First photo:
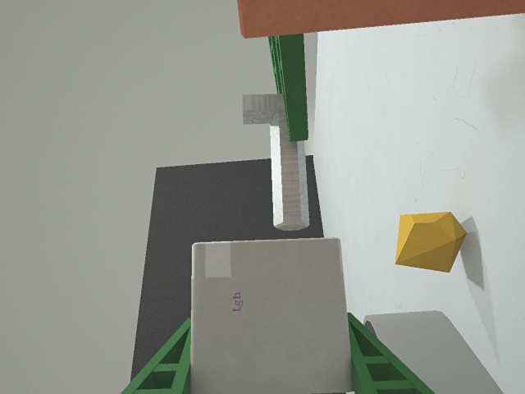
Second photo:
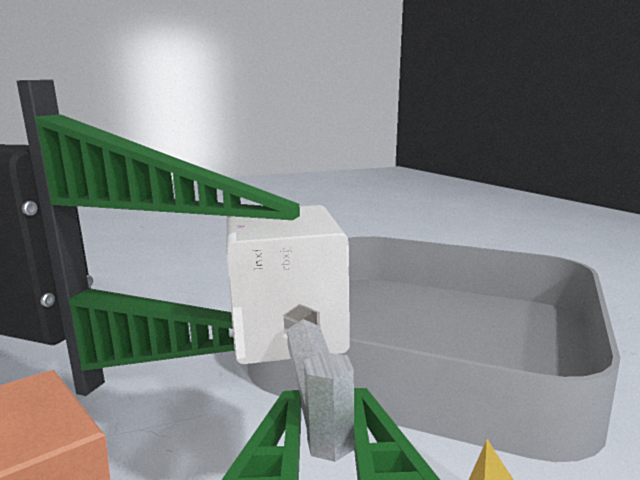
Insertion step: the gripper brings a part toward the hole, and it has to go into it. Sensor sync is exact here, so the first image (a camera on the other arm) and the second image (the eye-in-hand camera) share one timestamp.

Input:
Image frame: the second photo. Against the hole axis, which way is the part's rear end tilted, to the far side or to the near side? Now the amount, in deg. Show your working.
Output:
If it were straight, the part would be seen about 28° from end-on
It's seen about 28° from end-on
Its rear end leans 28 - 28 = 0°
Answer: 0°

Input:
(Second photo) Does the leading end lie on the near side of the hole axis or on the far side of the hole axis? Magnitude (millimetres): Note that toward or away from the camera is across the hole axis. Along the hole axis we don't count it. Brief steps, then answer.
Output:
The second photo: leading end at (303, 335), hole at (300, 324)
The first photo: leading end at (291, 227), hole at (293, 251)
Let g be the gap along the axis, d the offset away from the second photo's camera, and s the offset to the right in the second photo
s ≈ -0.2 mm
In the second photo it looks 2.9 mm out along the axis: 0.45 g + 0.89 d = 2.9
In the first photo it looks 6.6 mm out along the axis: 0.99 g - 0.05 d - 0.16 s = 6.6
Solving: g = 6.6 mm, d = -0.1 mm
Answer: Near side, 0.1 mm

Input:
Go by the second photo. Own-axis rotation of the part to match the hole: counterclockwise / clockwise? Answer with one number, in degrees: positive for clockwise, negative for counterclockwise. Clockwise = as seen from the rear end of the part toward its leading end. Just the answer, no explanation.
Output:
0
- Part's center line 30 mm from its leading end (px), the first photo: (286, 129)
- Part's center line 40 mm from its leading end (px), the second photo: (332, 433)
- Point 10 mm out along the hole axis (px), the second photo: (306, 341)
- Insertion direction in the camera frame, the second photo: [-0.17, -0.29, 0.94]
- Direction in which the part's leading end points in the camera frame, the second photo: [-0.17, -0.29, 0.94]
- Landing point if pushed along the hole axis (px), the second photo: (300, 324)
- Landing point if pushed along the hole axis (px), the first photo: (293, 251)

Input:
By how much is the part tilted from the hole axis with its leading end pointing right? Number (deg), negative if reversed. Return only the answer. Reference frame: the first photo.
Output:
0

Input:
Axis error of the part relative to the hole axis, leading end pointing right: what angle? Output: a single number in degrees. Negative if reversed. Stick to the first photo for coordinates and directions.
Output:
0
